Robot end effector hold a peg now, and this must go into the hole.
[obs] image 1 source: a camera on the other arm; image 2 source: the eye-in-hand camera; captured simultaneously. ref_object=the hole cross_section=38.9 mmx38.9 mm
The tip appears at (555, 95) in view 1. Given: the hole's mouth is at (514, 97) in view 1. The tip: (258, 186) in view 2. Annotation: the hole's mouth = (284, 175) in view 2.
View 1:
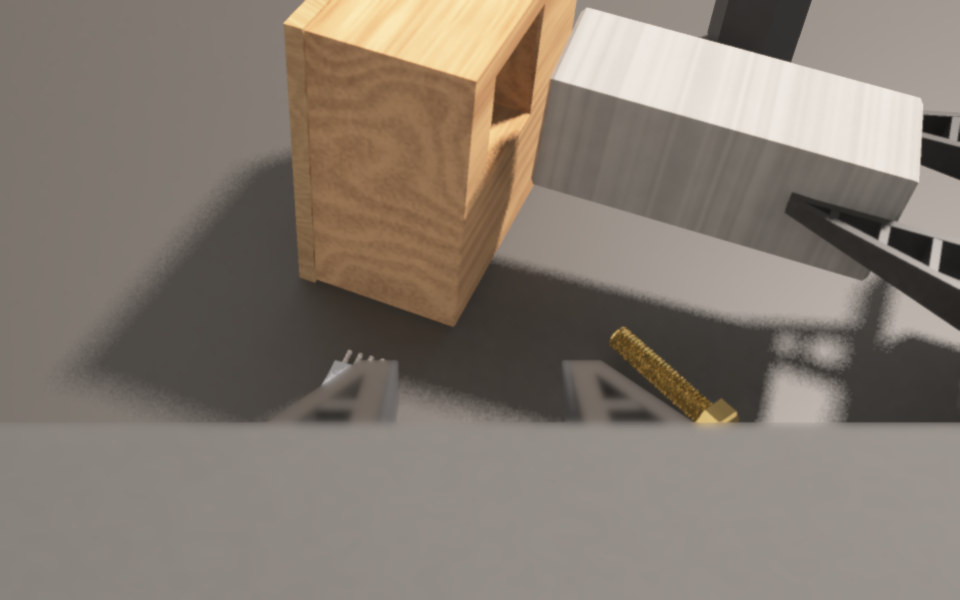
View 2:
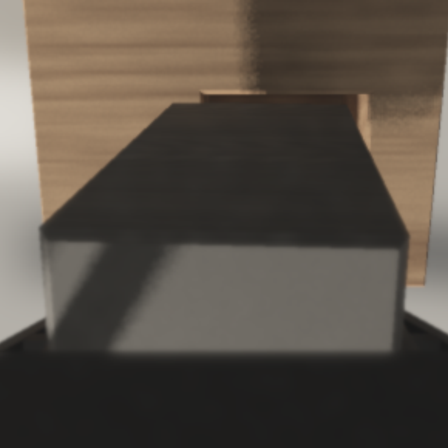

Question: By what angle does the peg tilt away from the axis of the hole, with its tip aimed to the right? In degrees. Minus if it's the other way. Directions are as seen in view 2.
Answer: 3.7
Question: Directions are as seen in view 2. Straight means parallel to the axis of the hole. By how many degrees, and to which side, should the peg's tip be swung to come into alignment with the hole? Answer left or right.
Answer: 3.7 degrees, left
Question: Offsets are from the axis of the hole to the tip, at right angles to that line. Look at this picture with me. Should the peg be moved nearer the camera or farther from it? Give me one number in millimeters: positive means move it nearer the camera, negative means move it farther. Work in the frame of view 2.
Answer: -1.4 mm
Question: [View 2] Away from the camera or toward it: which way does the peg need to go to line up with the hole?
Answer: away
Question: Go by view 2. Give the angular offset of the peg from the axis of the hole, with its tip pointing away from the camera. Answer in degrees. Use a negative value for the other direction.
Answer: 3.0
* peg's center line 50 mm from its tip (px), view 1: (719, 141)
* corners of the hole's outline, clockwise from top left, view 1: (543, 7), (529, 113), (485, 185), (496, 77)
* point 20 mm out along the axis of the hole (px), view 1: (578, 116)
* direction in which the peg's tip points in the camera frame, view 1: [-0.95, -0.29, 0.12]
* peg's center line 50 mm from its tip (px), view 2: (246, 254)
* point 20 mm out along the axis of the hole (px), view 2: (290, 198)
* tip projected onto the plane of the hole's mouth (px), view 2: (257, 175)
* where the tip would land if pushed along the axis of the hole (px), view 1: (522, 85)
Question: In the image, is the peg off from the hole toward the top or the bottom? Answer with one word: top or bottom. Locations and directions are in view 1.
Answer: top
